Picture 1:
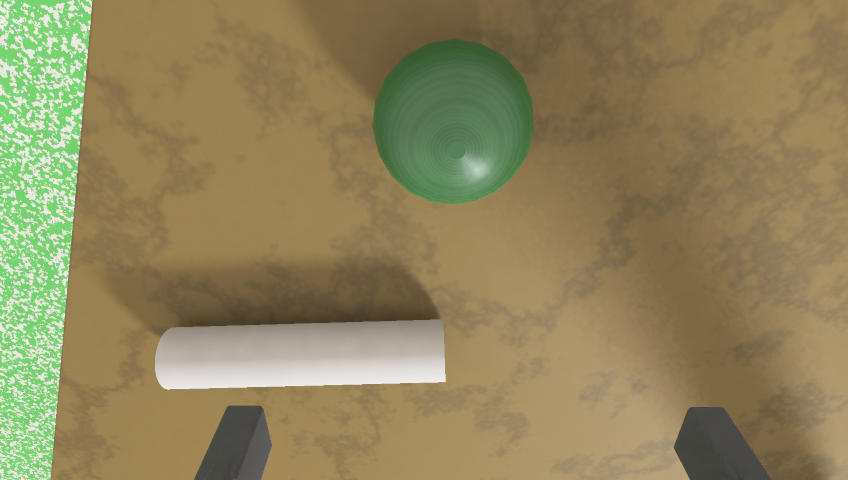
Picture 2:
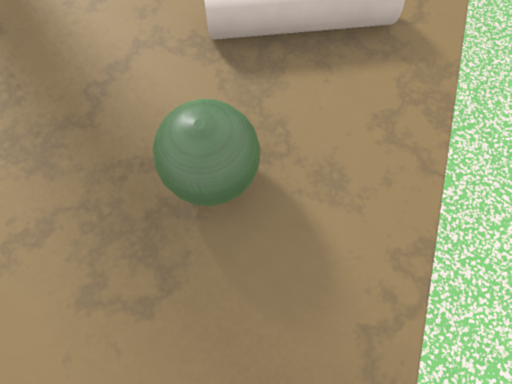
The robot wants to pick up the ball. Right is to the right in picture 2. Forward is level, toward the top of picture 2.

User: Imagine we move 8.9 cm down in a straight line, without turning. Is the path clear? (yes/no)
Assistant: yes
